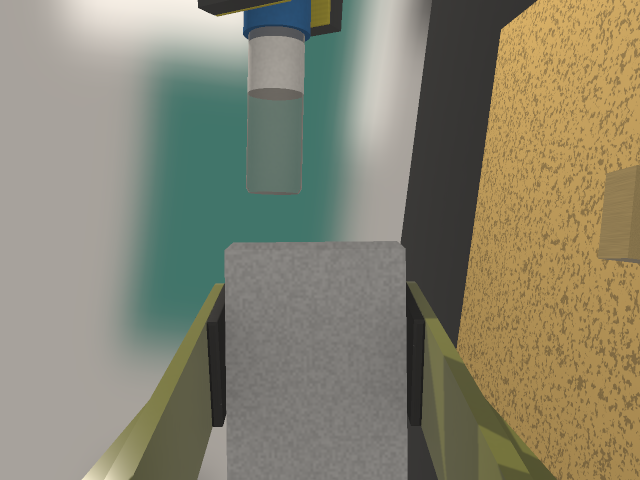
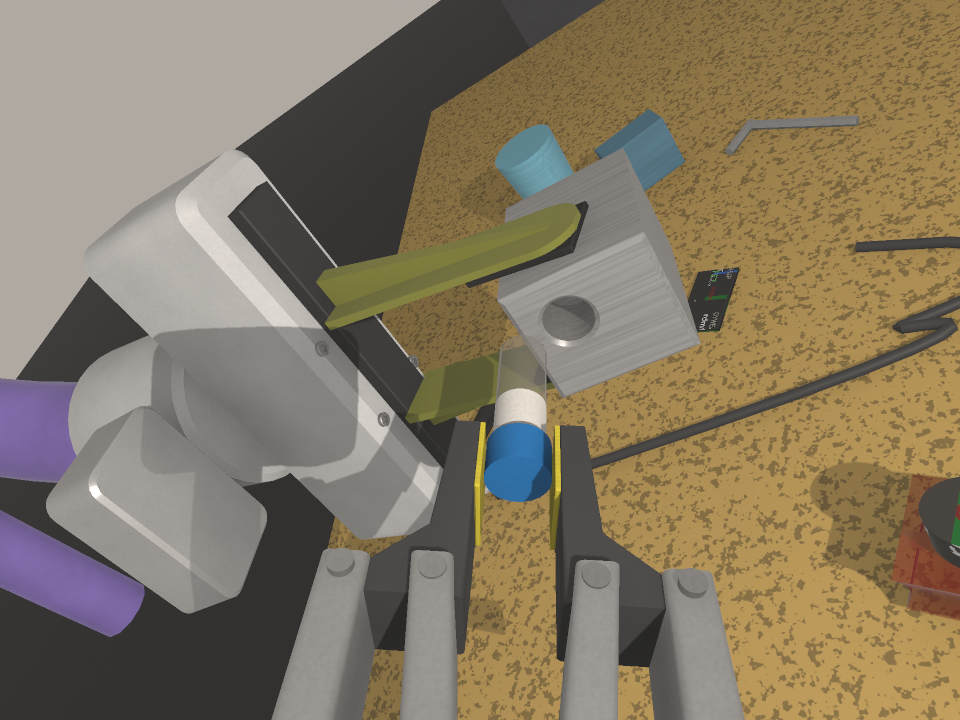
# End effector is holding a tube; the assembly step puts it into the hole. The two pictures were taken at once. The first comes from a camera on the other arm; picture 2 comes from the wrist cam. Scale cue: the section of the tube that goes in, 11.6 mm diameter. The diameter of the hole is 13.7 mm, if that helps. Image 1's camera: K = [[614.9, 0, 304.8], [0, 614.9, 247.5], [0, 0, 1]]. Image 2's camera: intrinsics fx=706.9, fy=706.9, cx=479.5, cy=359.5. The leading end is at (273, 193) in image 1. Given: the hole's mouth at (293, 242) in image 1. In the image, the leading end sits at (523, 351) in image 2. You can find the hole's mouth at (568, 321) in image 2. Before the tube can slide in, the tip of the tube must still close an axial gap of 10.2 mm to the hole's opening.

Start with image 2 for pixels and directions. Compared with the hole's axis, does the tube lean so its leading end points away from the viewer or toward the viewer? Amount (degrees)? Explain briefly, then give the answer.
If it were straight, the tube would be seen about 36° from end-on
It's seen about 38° from end-on
Its back end leans 38 - 36 = 2° away from the viewer, so its leading end points toward the viewer
Final answer: 2 deg toward

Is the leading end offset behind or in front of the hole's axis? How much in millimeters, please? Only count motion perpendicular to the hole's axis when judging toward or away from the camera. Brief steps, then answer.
Image 2: leading end at (523, 351), hole at (568, 321)
Image 1: leading end at (273, 193), hole at (293, 242)
Let g be the gap along the axis, d the offset away from image 2's camera, and s the offset to the right in image 2
s ≈ -11.6 mm
In image 2 it looks 6.9 mm out along the axis: 0.56 g + 0.83 d + 0.05 s = 6.9
In image 1 it looks 10.2 mm out along the axis: 1.0 g = 10.2
Solving: g = 10.2 mm, d = 2.1 mm
Final answer: 2.1 mm behind
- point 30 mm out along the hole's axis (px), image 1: (291, 109)
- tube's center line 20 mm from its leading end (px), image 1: (275, 96)
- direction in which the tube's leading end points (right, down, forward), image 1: [-0.02, 1.00, 0.03]
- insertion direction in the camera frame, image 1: [0.01, 1.00, 0.01]
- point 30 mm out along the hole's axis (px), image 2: (572, 396)
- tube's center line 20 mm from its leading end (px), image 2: (520, 406)
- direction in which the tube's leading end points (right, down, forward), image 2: [0.07, -0.63, 0.77]
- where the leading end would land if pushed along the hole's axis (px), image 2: (523, 328)
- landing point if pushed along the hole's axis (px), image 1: (274, 242)

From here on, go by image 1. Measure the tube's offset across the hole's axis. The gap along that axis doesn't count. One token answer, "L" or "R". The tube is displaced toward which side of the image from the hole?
L

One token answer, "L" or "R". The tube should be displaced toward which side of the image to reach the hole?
R

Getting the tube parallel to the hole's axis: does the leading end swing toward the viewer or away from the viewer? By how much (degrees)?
1 deg toward

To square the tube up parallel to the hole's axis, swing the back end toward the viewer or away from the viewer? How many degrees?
1 deg away
